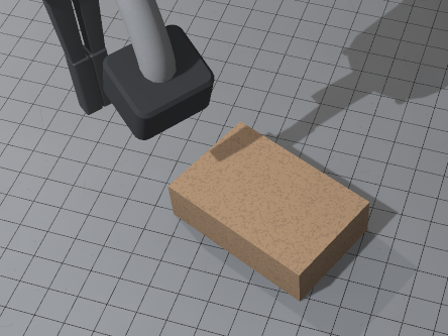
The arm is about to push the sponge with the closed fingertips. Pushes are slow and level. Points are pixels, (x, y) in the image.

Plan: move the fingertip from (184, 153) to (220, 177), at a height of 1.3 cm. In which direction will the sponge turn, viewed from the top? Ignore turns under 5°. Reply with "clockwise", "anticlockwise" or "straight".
straight
